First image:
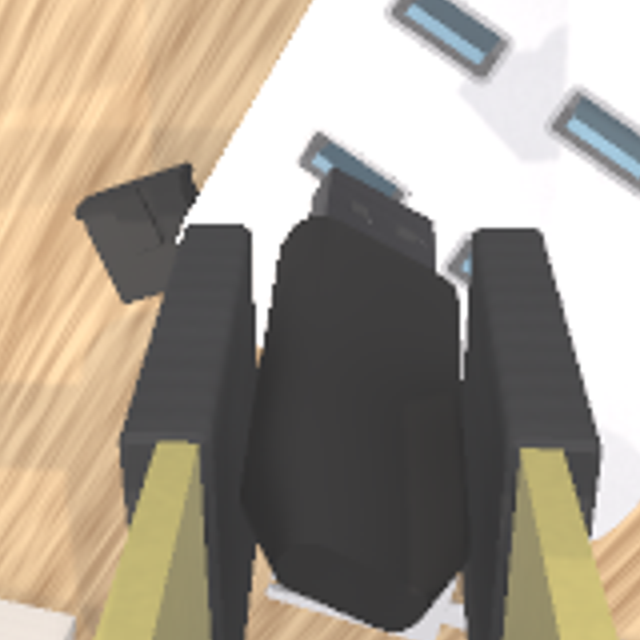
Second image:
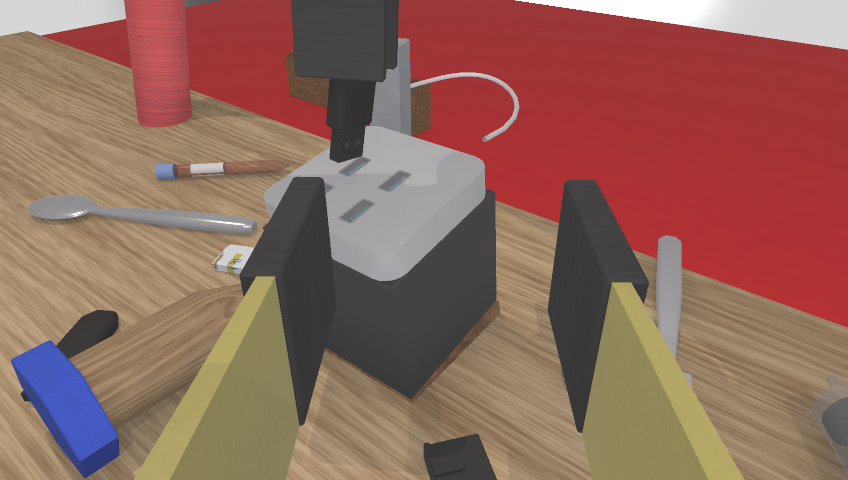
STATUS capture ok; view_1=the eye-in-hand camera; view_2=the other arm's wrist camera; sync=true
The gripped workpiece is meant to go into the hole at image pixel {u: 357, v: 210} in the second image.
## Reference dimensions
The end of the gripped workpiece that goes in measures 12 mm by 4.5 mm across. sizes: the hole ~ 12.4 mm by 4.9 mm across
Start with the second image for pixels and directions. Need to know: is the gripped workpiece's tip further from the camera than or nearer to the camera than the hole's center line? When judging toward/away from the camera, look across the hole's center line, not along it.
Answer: further
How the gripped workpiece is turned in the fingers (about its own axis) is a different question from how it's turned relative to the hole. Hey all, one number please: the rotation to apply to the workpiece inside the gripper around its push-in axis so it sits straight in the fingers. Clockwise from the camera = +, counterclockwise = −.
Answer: -30°
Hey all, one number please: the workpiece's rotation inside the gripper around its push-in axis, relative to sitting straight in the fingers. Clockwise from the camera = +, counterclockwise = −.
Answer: 30°
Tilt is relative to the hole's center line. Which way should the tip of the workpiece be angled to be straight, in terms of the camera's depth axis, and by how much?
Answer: Away from the camera, 8°
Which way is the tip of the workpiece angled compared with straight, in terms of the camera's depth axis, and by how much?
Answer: Toward the camera, 8°
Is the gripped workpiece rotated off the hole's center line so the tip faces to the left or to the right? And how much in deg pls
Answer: left, 16°
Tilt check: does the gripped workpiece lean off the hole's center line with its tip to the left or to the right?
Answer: left
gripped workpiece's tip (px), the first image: [373, 209]
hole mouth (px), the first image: [350, 178]
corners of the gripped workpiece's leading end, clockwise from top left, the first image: [332, 164], [436, 220], [411, 253], [309, 198]
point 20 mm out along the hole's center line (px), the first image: [298, 232]
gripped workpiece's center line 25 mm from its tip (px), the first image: [364, 360]
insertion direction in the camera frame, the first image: [0.28, -0.40, 0.87]
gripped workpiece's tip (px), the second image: [346, 157]
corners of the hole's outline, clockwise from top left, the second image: [340, 218], [363, 199], [373, 203], [350, 222]
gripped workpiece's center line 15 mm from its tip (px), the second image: [350, 115]
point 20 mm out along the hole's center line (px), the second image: [347, 162]
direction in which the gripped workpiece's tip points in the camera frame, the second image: [-0.15, 0.86, 0.48]
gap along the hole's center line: 17.5 mm
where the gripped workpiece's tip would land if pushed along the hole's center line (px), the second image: [354, 198]
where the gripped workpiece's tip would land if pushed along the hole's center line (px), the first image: [411, 163]
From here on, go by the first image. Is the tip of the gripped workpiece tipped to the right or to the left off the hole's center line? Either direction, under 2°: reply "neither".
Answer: left
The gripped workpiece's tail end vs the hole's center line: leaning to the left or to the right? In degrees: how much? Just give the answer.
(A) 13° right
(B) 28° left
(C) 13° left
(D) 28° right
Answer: A
